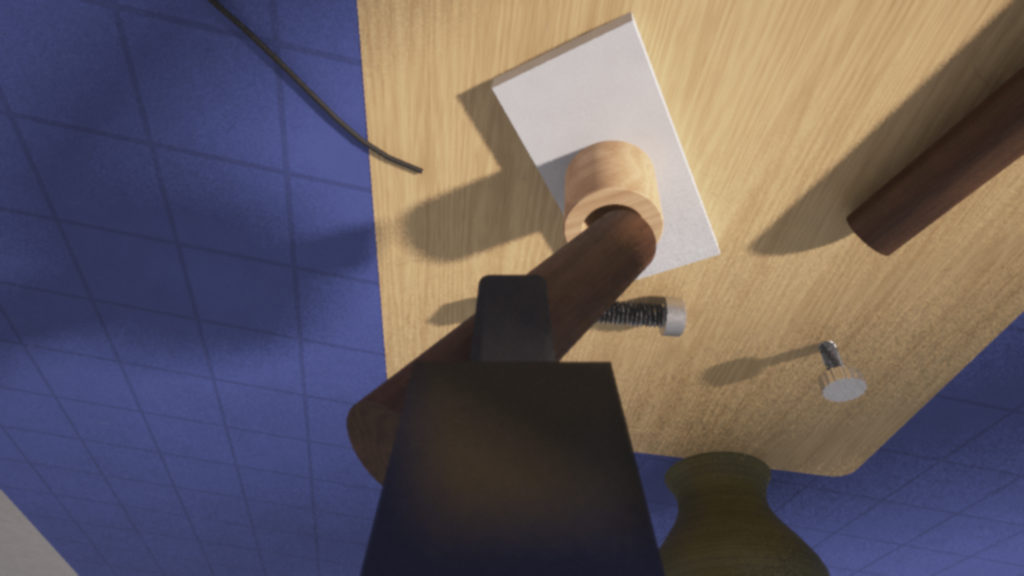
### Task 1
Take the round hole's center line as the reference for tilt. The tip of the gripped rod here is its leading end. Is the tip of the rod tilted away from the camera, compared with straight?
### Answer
Yes
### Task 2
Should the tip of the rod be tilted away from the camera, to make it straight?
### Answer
No
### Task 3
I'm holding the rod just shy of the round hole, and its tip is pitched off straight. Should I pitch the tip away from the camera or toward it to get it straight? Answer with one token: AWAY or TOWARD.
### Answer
TOWARD
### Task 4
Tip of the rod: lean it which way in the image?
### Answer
Left
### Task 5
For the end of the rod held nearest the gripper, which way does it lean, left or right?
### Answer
left
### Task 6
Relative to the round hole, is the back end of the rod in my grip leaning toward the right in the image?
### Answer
No
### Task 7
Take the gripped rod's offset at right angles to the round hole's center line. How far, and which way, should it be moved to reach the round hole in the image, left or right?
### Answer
3 mm left
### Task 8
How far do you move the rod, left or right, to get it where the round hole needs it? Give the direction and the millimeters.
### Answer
3 mm left
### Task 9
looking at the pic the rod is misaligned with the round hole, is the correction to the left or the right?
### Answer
to the left
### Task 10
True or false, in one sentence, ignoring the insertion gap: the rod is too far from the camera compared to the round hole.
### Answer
False, it is not too far from the camera.
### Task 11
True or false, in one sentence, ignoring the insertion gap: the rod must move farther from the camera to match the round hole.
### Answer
True, it must move farther from the camera.
